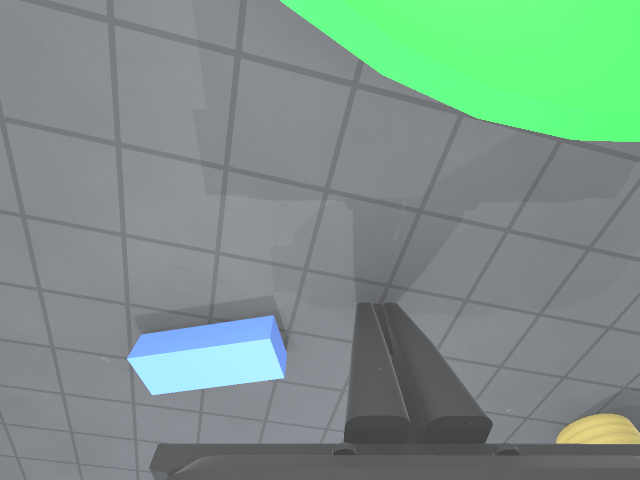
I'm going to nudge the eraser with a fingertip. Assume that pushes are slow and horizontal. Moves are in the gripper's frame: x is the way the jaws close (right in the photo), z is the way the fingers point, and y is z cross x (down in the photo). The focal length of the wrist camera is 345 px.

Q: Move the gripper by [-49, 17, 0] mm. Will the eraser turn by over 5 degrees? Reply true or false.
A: false

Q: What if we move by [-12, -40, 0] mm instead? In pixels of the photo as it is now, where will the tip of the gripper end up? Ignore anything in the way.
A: [350, 215]
